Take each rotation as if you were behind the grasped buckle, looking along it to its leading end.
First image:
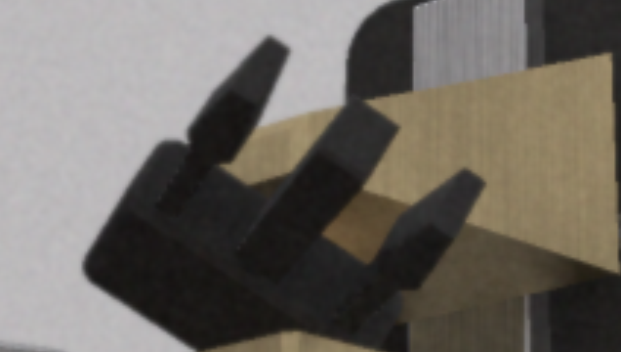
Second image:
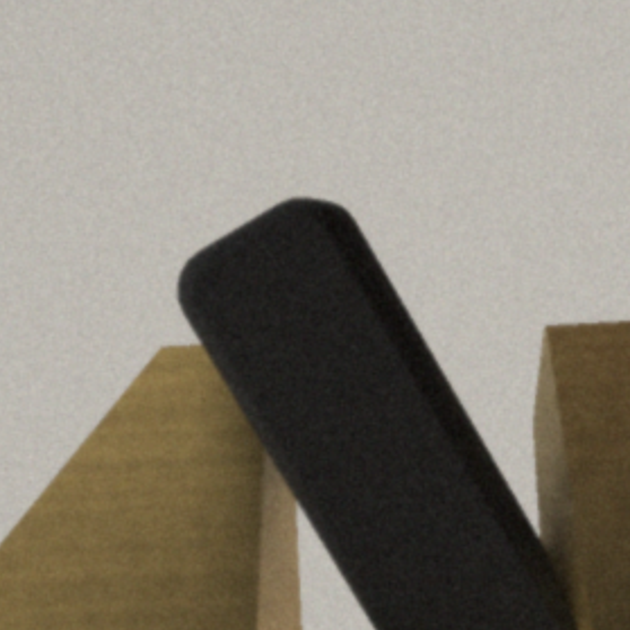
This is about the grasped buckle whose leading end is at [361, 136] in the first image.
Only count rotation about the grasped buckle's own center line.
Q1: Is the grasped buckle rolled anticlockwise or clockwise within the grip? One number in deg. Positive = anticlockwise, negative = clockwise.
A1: 27
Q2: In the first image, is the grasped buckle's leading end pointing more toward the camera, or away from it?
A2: toward
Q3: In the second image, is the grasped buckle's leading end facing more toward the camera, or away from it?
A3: away
